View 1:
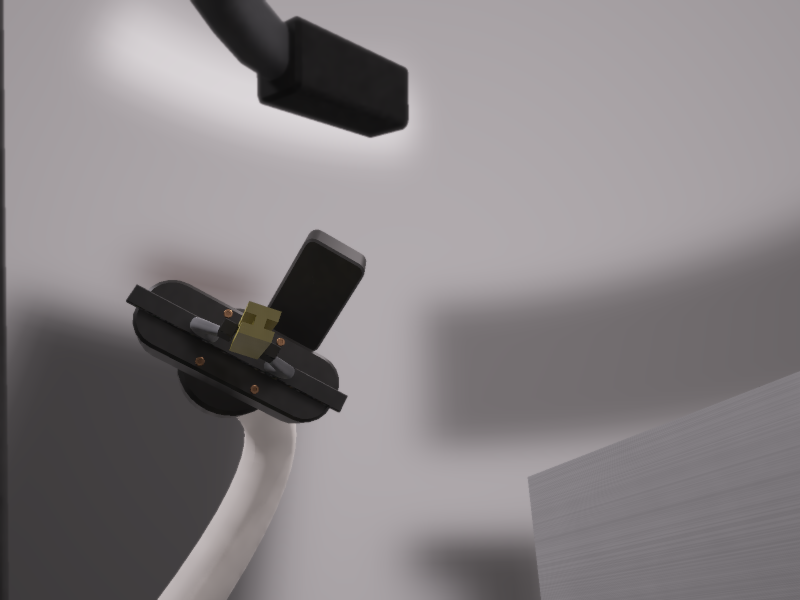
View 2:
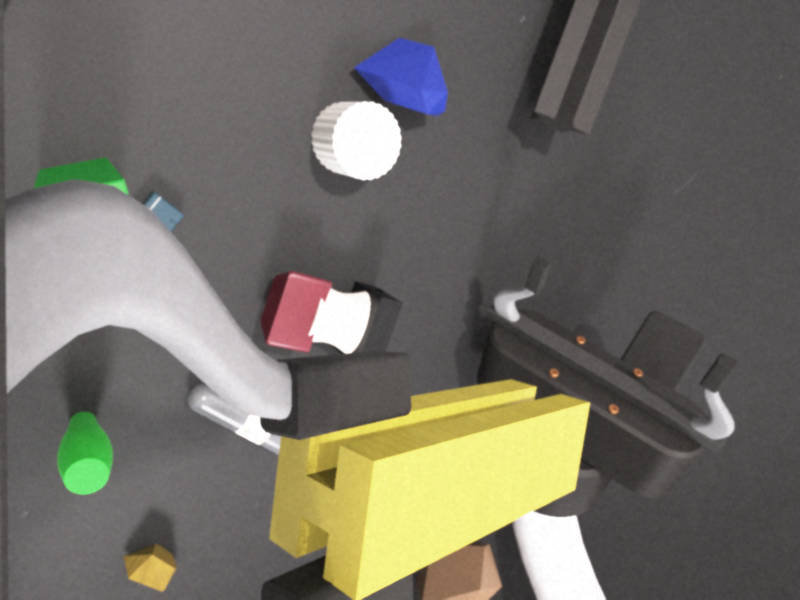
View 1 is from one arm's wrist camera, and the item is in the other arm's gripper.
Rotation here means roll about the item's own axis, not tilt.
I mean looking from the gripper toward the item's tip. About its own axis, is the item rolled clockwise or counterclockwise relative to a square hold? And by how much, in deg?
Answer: clockwise, 10 degrees
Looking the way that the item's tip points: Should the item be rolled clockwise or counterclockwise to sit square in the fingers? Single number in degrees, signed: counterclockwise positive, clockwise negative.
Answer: +10
